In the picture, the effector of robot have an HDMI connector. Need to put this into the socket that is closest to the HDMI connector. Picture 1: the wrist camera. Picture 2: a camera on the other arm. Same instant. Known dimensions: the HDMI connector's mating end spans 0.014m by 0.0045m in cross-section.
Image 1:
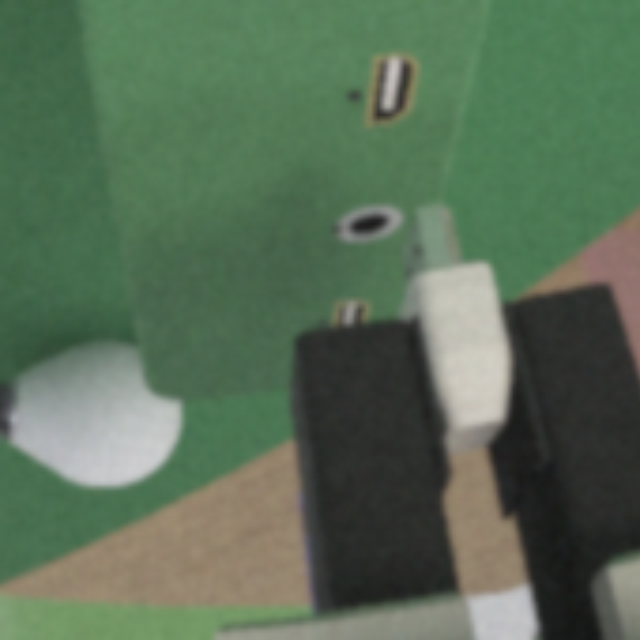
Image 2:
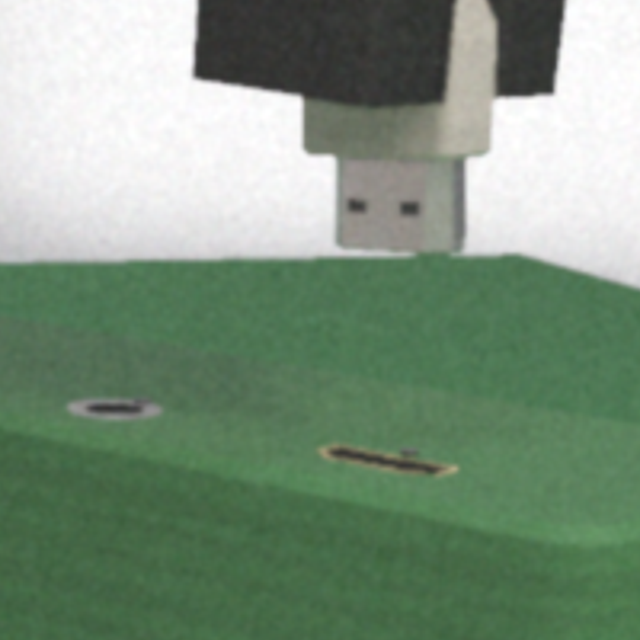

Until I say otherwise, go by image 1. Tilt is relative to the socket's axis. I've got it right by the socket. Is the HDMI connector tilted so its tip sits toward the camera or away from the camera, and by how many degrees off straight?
Tip toward the camera, 3.4°

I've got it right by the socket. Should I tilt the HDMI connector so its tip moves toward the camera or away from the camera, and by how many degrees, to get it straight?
Tip away from the camera, 3.4°

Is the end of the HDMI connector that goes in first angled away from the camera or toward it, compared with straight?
toward
